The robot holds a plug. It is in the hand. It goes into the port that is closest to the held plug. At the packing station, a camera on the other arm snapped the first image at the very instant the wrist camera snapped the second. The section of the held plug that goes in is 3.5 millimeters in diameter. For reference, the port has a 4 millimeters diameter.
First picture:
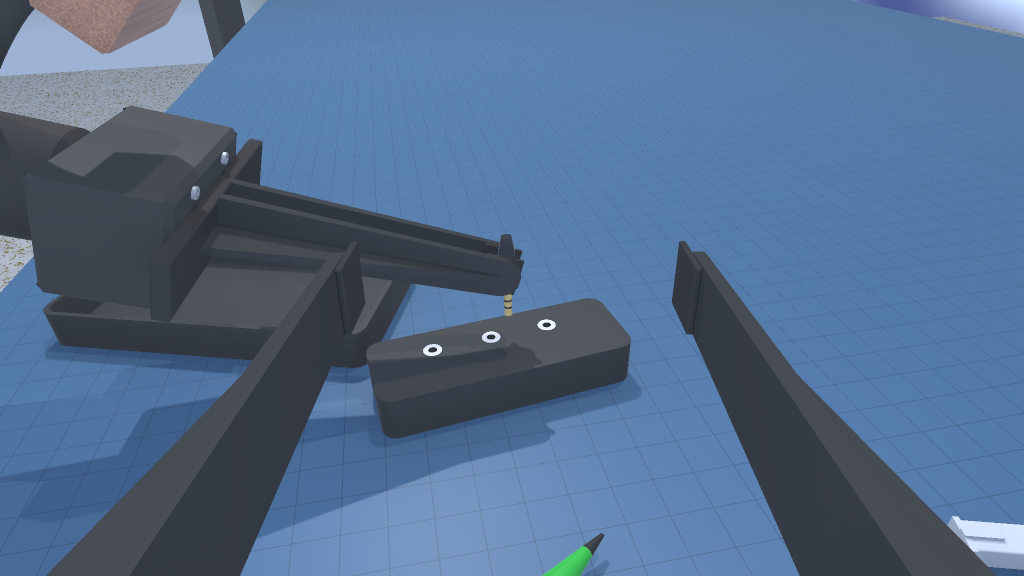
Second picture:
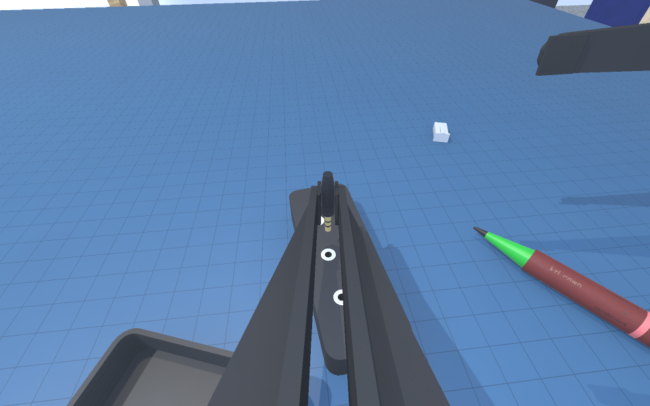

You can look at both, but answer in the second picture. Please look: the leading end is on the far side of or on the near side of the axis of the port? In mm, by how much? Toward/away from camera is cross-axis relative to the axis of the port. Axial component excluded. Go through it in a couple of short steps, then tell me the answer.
The second picture: leading end at (328, 229), port at (328, 254)
The first picture: leading end at (508, 314), port at (491, 337)
Let g be the gap along the axis, d the offset away from the second picture's camera, and s the offset to the right in the second picture
s ≈ -0.2 mm
In the second picture it looks 13.6 mm out along the axis: 0.6 g + 0.8 d = 13.6
In the first picture it looks 9.6 mm out along the axis: 0.8 g + 0.01 d - 0.6 s = 9.6
Solving: g = 11.7 mm, d = 8.2 mm
=> far side, 8.2 mm

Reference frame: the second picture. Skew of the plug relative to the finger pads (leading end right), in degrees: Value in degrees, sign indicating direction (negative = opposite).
0

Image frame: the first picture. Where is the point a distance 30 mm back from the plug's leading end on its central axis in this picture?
(506, 256)

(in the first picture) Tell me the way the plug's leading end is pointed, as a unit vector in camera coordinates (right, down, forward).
[0.02, 0.84, 0.54]

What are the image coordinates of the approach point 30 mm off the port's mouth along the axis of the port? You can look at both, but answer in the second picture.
(328, 218)

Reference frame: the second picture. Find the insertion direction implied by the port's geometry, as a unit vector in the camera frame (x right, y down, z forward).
[0.01, 0.73, 0.69]

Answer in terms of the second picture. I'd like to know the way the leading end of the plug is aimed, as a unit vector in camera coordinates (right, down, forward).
[0.01, 0.73, 0.69]

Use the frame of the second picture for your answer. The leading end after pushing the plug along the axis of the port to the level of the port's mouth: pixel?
(328, 243)

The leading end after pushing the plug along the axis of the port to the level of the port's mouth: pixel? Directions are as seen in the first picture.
(509, 335)
